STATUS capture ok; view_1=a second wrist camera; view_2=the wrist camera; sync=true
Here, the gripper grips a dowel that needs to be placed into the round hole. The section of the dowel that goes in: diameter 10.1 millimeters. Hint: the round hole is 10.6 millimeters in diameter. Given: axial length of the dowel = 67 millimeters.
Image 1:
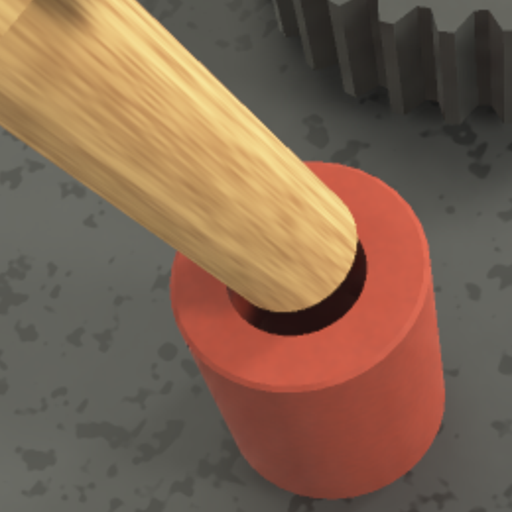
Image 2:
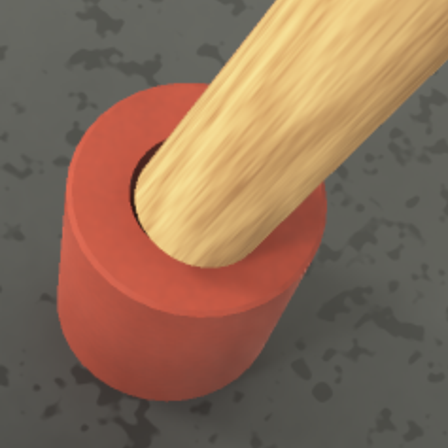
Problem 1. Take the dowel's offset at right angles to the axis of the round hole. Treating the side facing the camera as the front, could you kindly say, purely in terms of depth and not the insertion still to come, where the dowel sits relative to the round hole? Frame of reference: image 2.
In front of it
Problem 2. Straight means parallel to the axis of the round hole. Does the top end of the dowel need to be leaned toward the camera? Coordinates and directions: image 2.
Yes
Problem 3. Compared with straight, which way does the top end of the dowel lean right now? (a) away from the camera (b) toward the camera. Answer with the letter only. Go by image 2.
a
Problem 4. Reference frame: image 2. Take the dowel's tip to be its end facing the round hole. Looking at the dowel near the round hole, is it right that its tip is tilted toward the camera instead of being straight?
Yes
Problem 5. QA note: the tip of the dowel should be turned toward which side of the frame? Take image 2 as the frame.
Right
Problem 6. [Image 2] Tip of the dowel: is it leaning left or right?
Left.
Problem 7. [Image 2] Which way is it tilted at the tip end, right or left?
left
